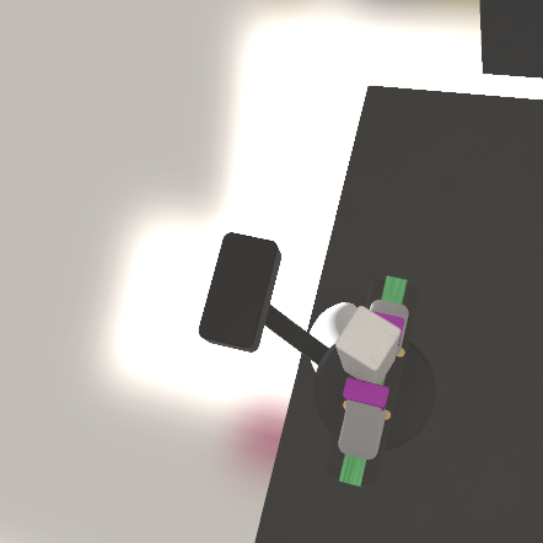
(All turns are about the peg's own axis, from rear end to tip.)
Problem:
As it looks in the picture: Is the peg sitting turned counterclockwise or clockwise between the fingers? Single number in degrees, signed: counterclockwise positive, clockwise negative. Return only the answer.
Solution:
-19
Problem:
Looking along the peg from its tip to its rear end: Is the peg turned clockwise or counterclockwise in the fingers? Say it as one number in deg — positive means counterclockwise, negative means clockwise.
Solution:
-19
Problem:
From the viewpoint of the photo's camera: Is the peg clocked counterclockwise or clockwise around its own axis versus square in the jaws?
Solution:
clockwise
